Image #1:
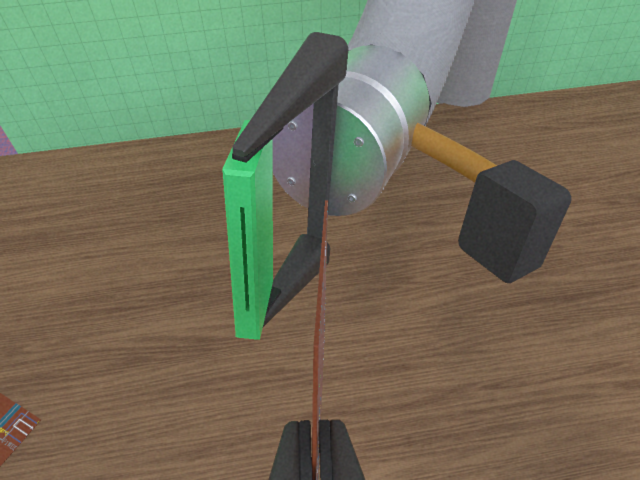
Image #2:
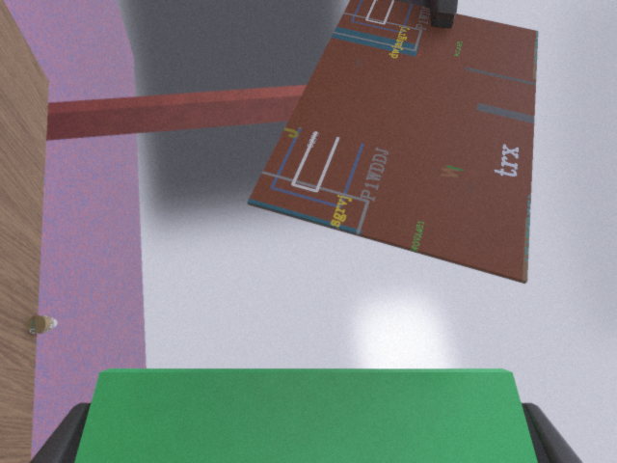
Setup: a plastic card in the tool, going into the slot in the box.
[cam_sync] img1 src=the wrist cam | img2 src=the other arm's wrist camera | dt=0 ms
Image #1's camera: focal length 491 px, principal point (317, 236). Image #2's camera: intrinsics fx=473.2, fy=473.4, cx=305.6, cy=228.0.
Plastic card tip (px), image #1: (324, 273)
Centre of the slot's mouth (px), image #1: (245, 264)
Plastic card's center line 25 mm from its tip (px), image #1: (322, 308)
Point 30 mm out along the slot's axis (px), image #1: (227, 321)
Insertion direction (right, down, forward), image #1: [0.08, -0.62, 0.78]
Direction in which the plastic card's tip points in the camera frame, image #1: [0.04, -0.36, 0.93]
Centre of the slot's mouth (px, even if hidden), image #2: (317, 374)
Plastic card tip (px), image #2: (380, 242)
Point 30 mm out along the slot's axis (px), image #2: (315, 262)
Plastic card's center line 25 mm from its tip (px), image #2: (405, 152)
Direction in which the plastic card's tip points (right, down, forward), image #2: [-0.30, 0.76, -0.57]
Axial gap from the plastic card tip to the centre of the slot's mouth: 13 mm
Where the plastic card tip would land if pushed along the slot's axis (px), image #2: (388, 304)
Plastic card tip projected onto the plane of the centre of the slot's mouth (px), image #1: (327, 249)

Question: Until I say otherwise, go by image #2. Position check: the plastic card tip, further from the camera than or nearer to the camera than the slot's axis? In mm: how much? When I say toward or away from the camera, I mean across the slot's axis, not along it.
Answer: 30 mm nearer

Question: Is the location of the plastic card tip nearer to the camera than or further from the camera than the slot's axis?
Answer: Nearer

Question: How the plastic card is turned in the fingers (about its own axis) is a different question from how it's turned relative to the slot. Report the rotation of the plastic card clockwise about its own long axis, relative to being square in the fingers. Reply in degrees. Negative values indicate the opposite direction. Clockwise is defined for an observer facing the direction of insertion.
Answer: 2

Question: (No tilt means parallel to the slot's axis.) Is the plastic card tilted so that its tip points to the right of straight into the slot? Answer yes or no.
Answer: no

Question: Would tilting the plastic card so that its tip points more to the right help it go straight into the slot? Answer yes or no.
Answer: yes

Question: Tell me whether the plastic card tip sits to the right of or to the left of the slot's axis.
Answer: Right

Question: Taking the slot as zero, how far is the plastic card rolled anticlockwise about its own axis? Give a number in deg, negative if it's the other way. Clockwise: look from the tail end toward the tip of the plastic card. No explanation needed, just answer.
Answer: 3
